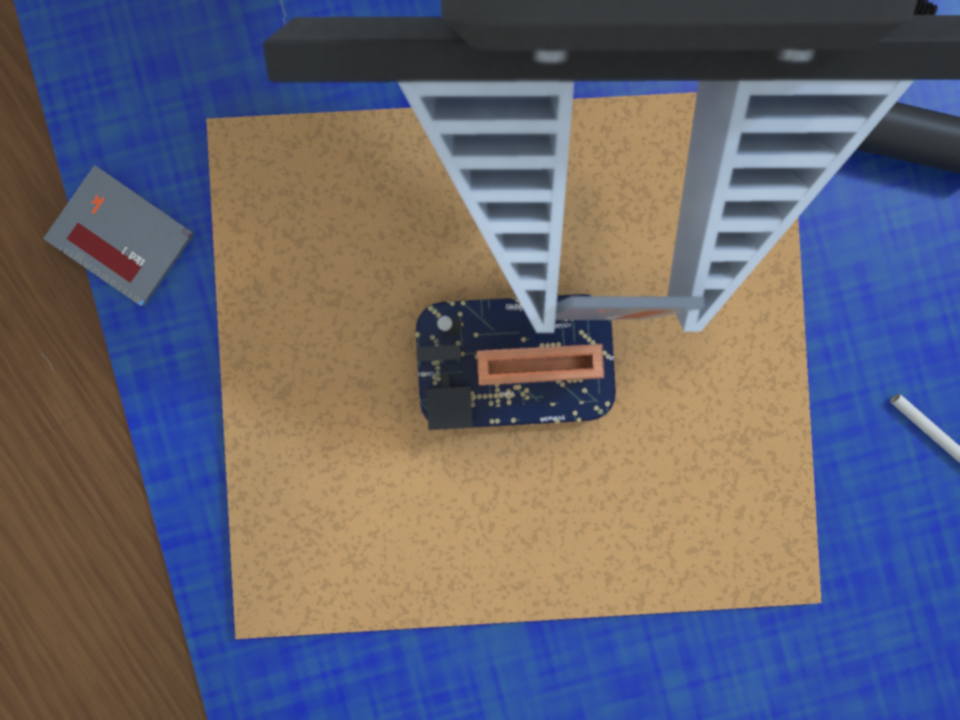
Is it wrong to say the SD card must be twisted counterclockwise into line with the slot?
No
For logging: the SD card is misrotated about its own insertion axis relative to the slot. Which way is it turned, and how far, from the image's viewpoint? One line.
clockwise 3 degrees
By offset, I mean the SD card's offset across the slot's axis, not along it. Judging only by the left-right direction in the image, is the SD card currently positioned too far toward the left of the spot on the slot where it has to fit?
No
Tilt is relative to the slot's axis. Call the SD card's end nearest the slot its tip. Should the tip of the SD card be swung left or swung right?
It should be swung right.
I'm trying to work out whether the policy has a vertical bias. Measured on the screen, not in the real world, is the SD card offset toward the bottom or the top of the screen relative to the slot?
Top
